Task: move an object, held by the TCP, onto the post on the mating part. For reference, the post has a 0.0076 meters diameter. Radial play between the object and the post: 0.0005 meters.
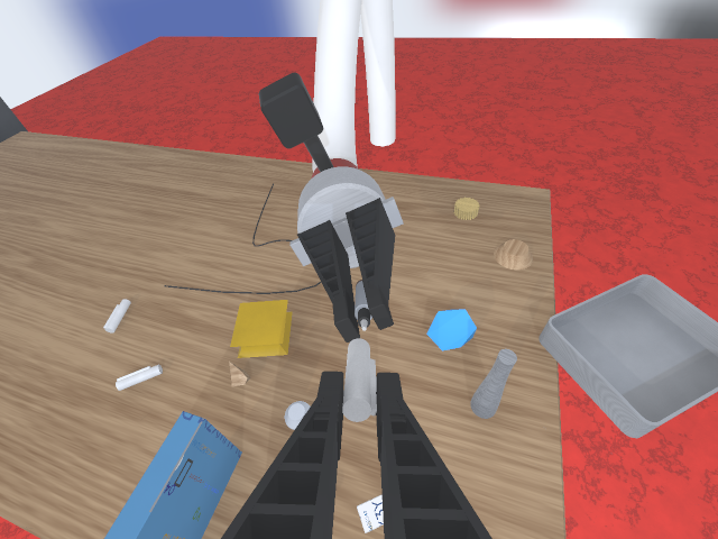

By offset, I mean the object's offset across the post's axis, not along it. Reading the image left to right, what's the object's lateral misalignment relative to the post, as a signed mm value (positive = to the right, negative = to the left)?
-2.6 mm
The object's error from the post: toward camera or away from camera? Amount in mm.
Away from camera, 3.1 mm.
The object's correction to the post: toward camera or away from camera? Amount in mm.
Toward camera, 3.1 mm.
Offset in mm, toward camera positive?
-3.1 mm
